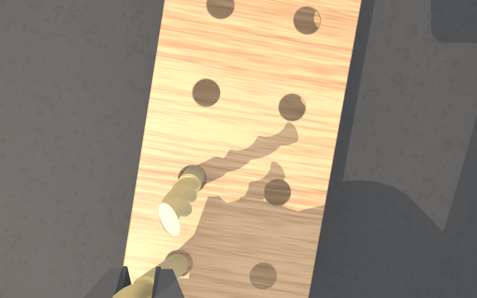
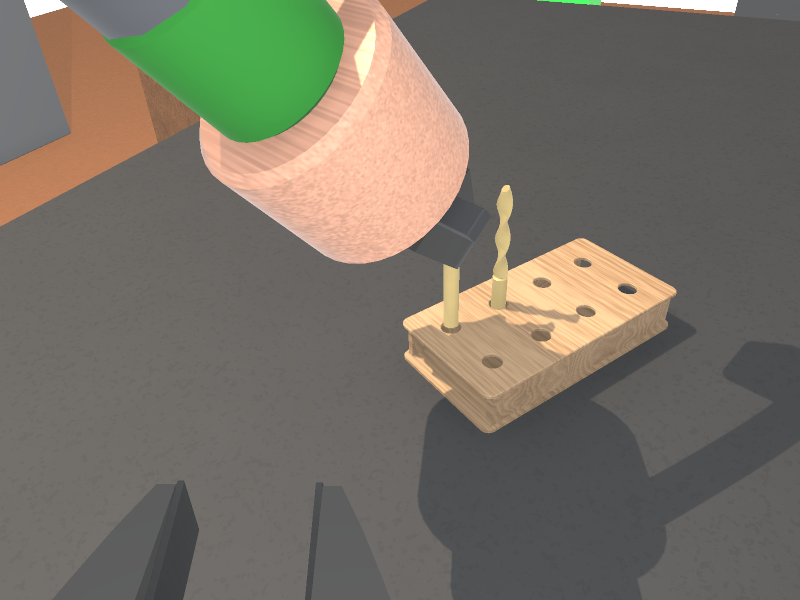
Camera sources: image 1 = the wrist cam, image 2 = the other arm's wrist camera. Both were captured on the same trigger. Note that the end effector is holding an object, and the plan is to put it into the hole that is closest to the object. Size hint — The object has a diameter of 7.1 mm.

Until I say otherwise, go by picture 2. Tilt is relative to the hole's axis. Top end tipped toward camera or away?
away
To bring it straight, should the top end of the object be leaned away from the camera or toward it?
Lean it 11 degrees toward the camera.
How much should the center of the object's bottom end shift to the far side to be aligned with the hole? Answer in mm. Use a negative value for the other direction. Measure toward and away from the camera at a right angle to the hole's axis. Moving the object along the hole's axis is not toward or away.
0
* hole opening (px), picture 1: x=178, y=263
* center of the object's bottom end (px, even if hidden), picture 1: x=178, y=263
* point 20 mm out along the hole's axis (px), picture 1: x=171, y=285
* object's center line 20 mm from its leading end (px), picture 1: x=162, y=276
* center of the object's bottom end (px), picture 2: x=450, y=325
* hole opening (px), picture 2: x=450, y=326
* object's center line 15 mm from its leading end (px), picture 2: x=451, y=296
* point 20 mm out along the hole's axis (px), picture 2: x=451, y=292
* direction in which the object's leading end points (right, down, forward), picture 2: [0.02, 0.90, 0.44]
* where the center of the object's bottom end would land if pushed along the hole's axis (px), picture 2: x=450, y=326
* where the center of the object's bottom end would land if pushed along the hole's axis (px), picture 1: x=178, y=263
